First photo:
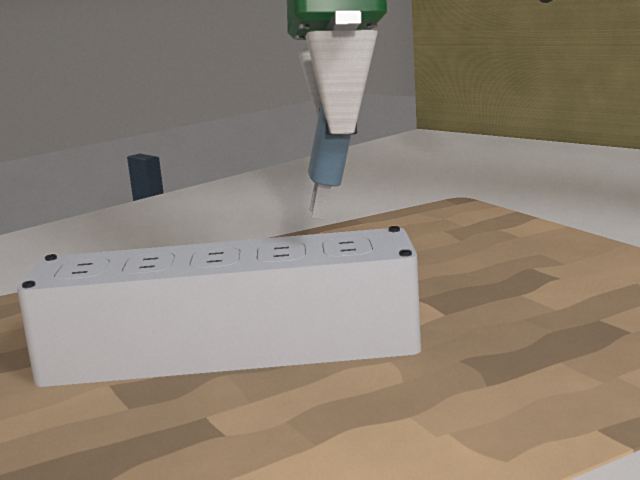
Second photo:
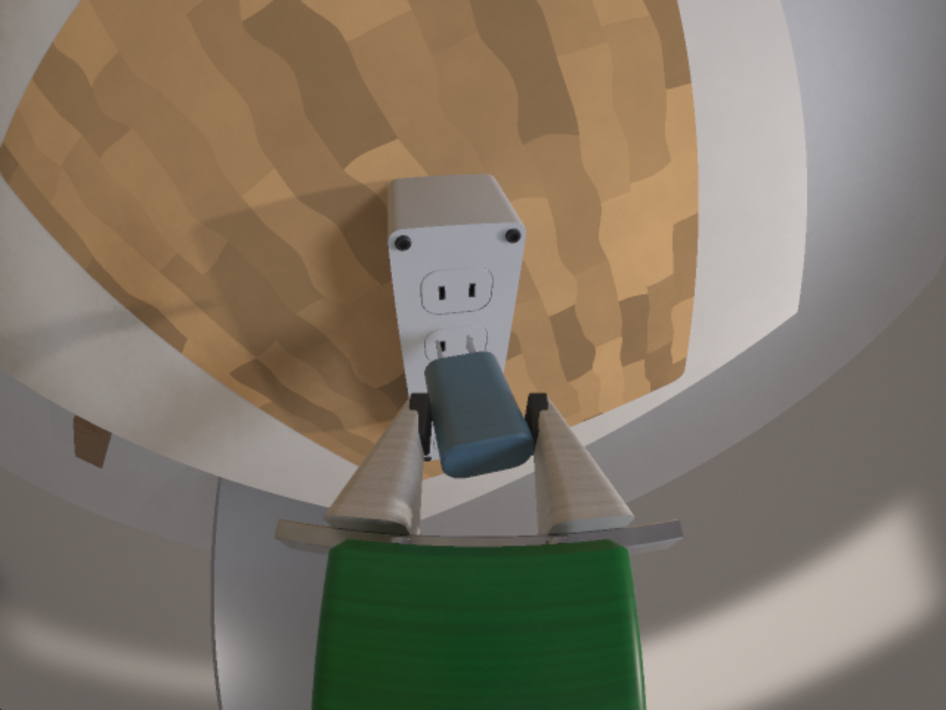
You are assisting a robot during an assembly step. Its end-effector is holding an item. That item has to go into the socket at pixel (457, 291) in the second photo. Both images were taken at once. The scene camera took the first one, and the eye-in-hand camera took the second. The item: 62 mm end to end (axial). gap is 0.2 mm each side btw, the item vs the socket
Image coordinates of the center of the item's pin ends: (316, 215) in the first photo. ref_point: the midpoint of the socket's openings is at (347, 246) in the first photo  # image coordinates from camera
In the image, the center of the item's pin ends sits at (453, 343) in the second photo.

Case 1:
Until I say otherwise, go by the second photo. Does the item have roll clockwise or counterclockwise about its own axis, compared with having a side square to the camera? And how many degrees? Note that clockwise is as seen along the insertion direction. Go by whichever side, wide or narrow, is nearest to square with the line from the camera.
clockwise, 9 degrees
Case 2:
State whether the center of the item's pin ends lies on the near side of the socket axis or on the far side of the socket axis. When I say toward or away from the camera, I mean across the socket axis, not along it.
far side
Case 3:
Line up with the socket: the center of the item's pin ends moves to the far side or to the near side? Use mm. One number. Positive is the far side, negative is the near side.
-13.1
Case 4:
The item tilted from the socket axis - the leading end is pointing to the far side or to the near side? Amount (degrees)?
far side, 15 degrees
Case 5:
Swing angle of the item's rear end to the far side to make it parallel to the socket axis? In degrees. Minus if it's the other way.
15
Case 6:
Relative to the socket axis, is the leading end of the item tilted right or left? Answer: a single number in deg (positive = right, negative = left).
-3
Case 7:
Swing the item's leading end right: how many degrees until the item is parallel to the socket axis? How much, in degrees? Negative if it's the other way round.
3
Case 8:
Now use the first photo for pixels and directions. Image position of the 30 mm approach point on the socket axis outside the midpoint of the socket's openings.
(343, 187)
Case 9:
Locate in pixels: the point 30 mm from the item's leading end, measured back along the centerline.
(328, 157)
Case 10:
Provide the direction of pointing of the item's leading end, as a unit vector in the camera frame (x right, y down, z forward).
[-0.19, 0.94, 0.28]
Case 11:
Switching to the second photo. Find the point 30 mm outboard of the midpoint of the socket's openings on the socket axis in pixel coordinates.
(470, 344)
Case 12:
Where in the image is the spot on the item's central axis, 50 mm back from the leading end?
(479, 429)
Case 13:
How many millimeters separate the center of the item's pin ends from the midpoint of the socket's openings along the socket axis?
16.2 mm
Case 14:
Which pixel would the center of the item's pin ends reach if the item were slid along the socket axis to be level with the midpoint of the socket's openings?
(447, 317)
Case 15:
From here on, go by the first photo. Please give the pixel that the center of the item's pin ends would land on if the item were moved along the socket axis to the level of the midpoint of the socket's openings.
(318, 246)
